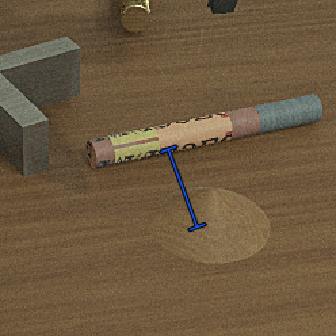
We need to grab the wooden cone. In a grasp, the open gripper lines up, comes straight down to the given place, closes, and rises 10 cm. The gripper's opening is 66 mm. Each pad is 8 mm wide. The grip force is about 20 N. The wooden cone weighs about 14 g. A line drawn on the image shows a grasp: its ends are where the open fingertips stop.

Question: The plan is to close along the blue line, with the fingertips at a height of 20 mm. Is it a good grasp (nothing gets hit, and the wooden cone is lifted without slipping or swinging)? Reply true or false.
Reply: false
